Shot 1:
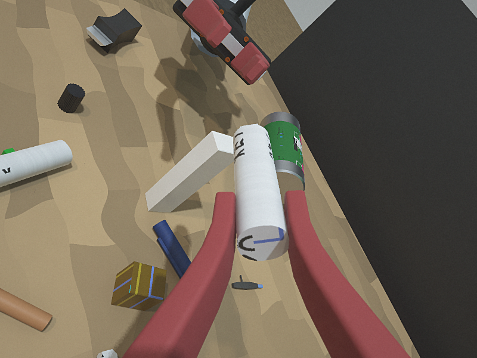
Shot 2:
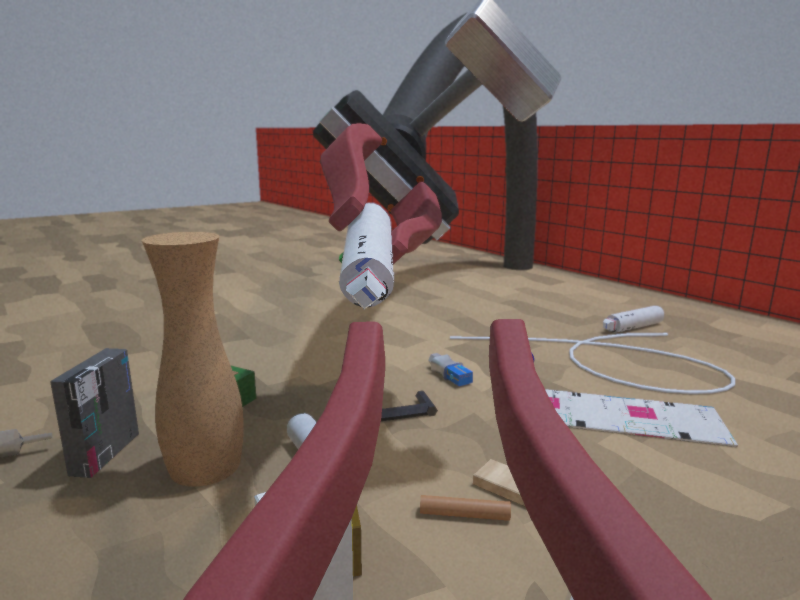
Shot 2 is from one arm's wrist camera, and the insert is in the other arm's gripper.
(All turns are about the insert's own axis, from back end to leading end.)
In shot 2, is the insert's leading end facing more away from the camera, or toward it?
toward
